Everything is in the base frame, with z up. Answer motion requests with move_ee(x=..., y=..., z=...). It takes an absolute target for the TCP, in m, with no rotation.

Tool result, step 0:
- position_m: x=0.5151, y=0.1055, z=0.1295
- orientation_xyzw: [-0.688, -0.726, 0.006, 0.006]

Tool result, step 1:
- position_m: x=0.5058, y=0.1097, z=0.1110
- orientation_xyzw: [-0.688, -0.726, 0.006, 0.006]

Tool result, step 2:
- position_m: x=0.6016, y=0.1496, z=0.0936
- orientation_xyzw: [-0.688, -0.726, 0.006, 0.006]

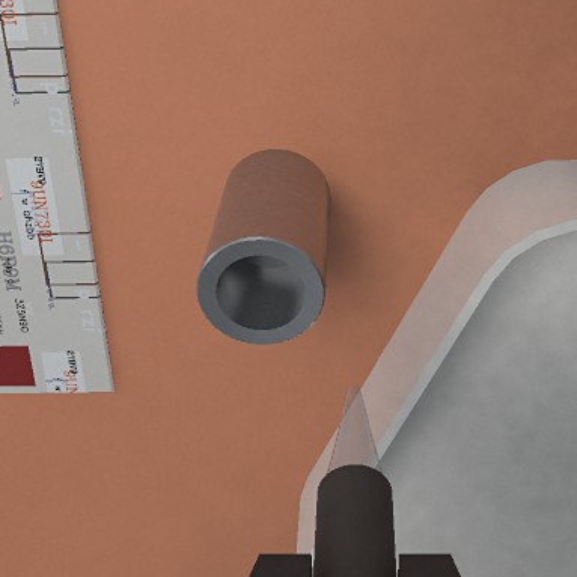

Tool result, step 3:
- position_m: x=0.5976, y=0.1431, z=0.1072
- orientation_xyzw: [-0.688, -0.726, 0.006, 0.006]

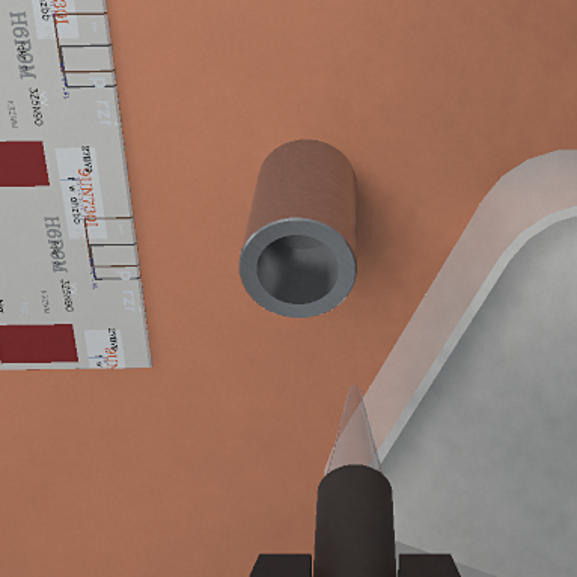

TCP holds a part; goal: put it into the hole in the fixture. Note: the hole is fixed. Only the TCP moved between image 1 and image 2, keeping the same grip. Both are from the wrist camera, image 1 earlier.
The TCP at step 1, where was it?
x=0.5058, y=0.1097, z=0.1110
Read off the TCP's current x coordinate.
0.5976
